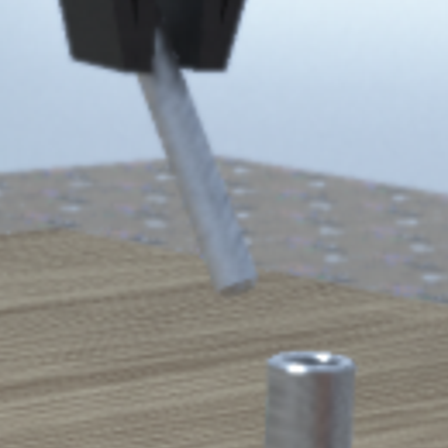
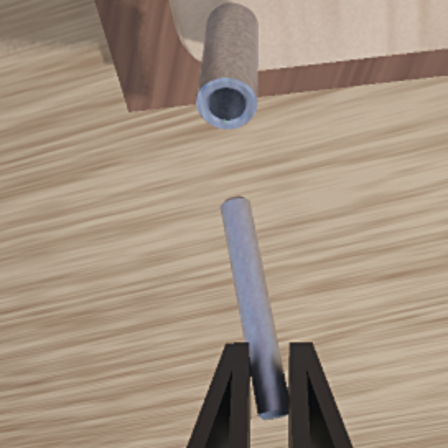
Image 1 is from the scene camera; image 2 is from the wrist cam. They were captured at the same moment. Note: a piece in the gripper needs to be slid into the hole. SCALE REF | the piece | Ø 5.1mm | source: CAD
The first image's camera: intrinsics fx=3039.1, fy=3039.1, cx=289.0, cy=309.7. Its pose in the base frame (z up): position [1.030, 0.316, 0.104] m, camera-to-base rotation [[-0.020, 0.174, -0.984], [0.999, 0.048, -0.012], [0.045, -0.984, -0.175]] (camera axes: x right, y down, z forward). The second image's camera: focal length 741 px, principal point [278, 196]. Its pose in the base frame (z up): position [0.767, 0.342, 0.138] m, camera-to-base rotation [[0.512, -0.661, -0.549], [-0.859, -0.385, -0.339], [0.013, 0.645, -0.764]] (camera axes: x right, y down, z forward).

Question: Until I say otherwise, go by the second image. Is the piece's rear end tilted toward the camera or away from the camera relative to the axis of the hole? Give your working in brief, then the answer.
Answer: If it were straight, the piece would be seen about 41° from end-on
It's seen about 68° from end-on
Its rear end leans 68 - 41 = 27° away from the camera, so its tip points toward the camera
Answer: away

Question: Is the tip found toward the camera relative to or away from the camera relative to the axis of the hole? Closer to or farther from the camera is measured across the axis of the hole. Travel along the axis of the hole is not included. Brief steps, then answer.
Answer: The second image: tip at [234, 200], hole at [226, 105]
The first image: tip at [240, 292], hole at [312, 359]
Let g be the gap along the axis, d the offset away from the second image's camera, and s the offset to the right in the second image
s ≈ 2.1 mm
In the second image it looks 15.2 mm out along the axis: 0.55 g + 0.84 d - 0.01 s = 15.2
In the first image it looks 7.1 mm out along the axis: 0.98 g + 0.17 d - 0.08 s = 7.1
Solving: g = 4.8 mm, d = 15.0 mm
Answer: away

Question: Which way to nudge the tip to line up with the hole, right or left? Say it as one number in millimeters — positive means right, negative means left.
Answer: -2.1

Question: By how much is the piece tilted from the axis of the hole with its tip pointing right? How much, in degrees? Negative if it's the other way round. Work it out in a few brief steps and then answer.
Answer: Tip at [234, 200]
30 mm back along its center line: [269, 384]
If it were straight, that would be at [226, 347]
The difference has a component of 47.9 px right
At about 7.1 px/mm, that's 47.9 / 7.1 = 6.7 mm
Its rear end leans asin(6.7 / 30) = 13° that way, so its tip points left
Answer: -13

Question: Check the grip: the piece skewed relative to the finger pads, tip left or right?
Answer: left
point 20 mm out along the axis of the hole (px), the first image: [320, 175]
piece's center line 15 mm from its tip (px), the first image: [194, 168]
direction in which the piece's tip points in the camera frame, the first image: [0.34, 0.93, -0.14]
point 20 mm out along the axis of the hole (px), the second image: [220, 187]
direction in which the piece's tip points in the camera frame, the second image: [-0.20, -0.91, 0.37]
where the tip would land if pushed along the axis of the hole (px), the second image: [235, 182]
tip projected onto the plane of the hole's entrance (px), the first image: [238, 334]

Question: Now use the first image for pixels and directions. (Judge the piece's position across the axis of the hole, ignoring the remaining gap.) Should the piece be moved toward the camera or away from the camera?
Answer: toward the camera

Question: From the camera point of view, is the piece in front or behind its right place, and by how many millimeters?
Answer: Behind, 12.8 mm
